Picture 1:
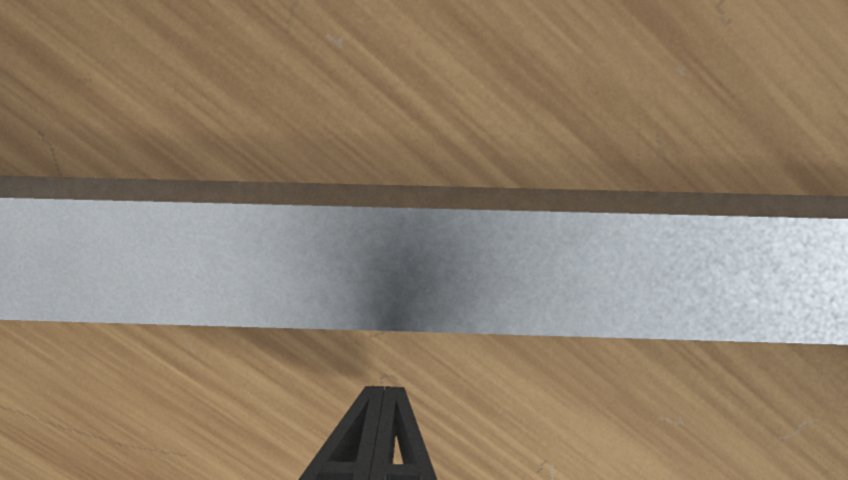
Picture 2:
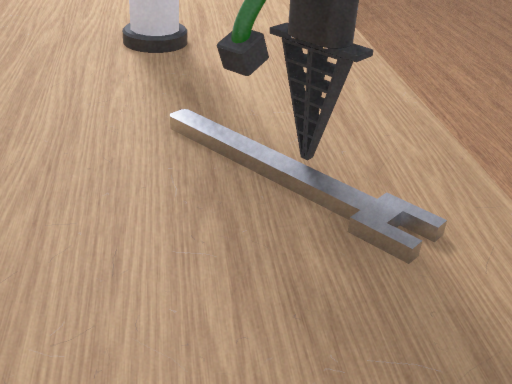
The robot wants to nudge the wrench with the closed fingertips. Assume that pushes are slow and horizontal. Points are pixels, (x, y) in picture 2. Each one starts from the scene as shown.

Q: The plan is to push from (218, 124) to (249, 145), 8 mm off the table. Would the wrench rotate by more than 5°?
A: No.

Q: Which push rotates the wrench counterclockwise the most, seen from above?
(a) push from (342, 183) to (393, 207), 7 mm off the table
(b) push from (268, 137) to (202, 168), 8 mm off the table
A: (b)

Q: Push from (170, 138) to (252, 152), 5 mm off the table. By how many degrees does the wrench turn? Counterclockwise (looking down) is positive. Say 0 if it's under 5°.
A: -9

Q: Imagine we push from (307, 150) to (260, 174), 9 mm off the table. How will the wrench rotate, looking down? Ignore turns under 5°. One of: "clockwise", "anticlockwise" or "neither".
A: anticlockwise

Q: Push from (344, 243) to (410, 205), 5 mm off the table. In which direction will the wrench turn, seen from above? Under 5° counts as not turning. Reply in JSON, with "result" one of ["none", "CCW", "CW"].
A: {"result": "CCW"}

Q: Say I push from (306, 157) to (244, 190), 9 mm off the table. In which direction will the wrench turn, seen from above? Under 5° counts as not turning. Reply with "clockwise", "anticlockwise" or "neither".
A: anticlockwise
